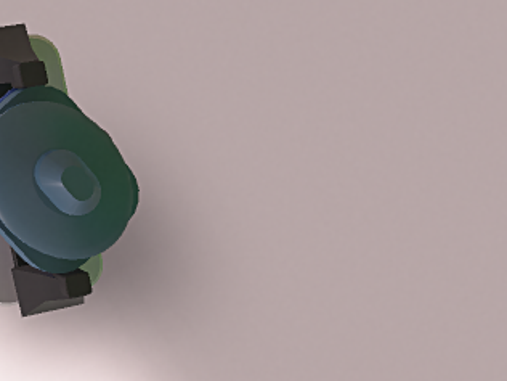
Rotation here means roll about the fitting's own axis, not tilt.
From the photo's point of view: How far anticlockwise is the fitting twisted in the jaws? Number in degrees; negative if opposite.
30

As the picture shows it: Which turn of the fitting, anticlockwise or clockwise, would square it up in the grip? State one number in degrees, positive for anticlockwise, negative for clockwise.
-30

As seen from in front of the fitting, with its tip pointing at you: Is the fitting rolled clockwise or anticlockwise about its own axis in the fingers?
Anticlockwise
